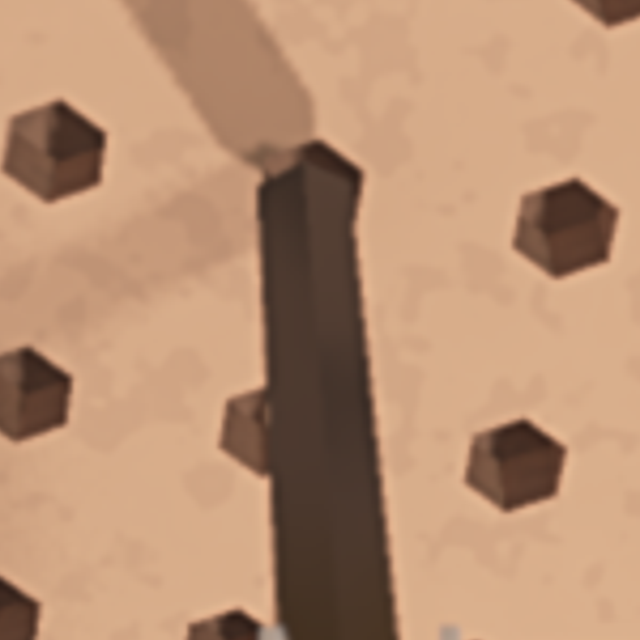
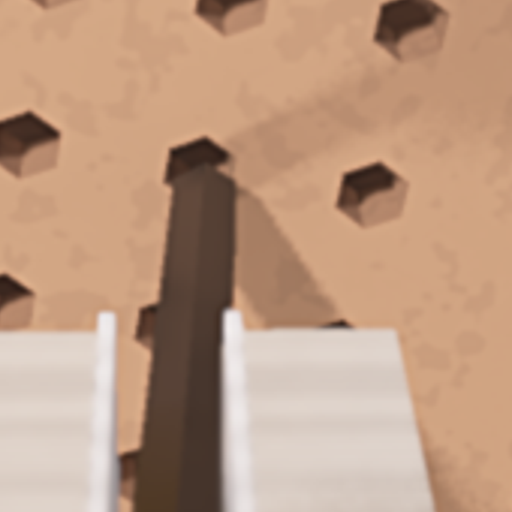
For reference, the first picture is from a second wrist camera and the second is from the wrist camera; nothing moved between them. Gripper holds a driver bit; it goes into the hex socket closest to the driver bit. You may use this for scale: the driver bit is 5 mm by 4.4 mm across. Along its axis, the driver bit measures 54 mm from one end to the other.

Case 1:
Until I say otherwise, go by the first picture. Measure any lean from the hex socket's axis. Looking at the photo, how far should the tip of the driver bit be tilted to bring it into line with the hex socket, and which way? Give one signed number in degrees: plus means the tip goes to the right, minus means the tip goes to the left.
3°
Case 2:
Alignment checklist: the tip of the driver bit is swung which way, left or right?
left
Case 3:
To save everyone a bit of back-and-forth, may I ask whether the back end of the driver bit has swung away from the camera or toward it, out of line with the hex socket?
Away
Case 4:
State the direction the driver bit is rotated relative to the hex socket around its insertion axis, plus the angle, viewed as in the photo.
counterclockwise, 10°
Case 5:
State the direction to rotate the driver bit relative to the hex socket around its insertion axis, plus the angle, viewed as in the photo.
clockwise, 10°
